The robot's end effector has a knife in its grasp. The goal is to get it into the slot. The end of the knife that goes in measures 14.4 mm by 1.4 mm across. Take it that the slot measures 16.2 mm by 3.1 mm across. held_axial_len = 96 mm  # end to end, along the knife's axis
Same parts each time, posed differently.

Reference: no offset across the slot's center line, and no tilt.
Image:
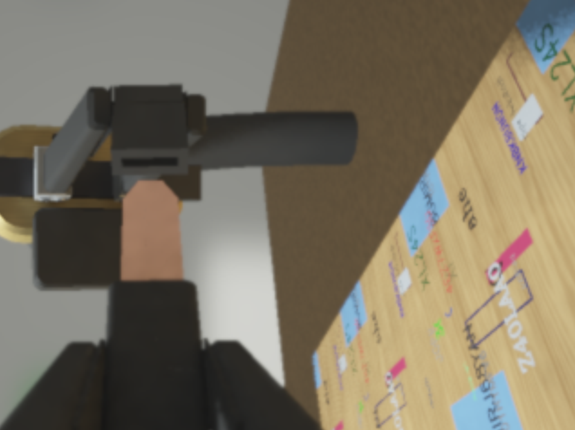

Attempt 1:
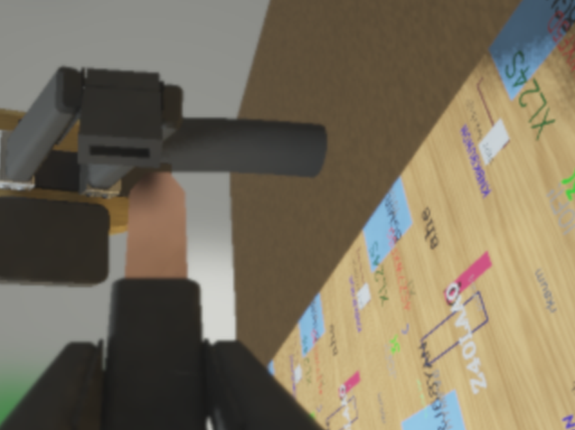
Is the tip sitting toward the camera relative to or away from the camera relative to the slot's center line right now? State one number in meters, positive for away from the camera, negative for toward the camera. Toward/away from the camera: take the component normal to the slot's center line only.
0.0061

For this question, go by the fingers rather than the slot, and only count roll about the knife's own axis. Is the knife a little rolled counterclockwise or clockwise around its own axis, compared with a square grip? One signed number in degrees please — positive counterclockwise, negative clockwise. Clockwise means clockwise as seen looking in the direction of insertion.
0

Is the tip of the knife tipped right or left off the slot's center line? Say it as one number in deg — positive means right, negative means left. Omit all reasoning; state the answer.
2

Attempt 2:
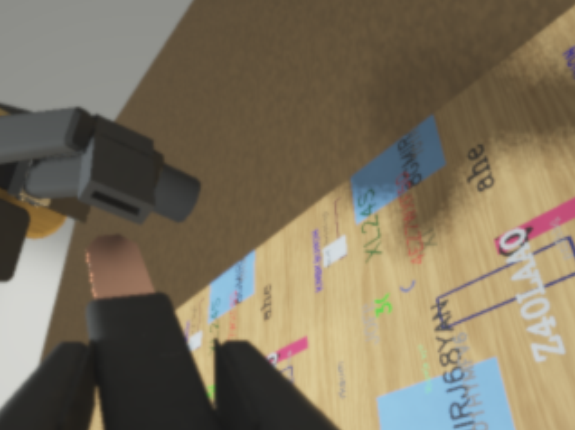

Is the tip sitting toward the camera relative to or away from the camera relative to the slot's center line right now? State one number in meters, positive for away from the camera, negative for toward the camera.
0.0035

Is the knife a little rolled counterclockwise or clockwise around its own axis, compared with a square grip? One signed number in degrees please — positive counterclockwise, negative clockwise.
0

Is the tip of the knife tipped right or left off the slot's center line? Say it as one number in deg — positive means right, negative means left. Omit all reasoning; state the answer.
-8
